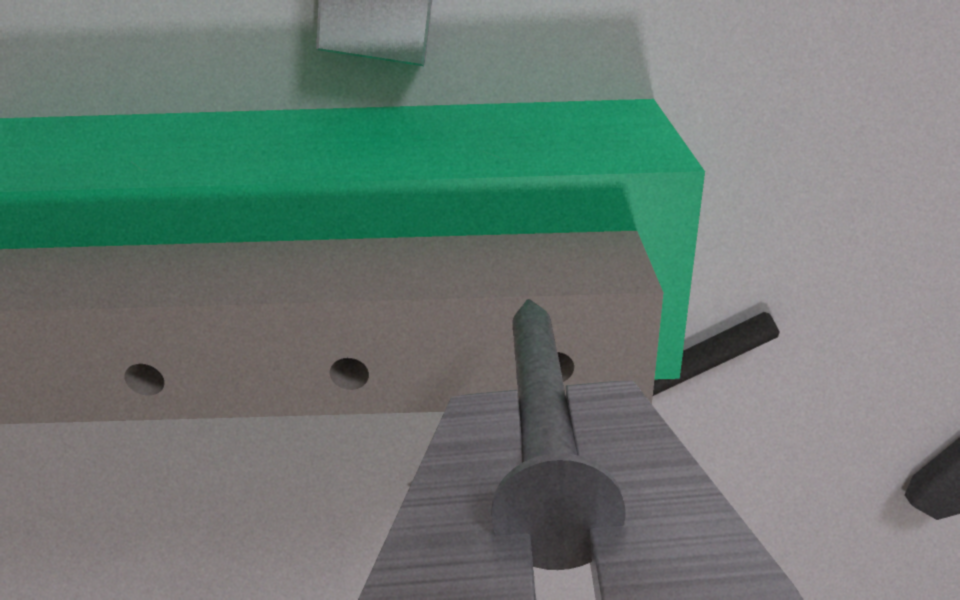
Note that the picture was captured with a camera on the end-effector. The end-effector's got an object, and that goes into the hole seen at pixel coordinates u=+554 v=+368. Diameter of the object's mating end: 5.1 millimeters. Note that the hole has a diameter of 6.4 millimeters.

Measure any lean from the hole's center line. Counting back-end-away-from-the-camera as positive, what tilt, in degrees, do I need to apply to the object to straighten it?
8 degrees
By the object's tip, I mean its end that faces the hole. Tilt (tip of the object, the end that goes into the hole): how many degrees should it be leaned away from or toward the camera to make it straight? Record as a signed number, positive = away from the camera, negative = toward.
-8°
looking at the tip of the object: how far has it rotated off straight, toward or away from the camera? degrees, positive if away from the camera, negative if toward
+8°
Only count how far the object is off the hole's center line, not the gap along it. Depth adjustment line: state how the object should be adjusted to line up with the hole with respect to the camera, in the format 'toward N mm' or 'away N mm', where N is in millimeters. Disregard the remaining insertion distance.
away 18.2 mm
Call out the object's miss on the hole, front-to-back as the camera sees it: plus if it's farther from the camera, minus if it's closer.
-18.2 mm
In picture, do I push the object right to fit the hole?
Yes
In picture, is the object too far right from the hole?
No
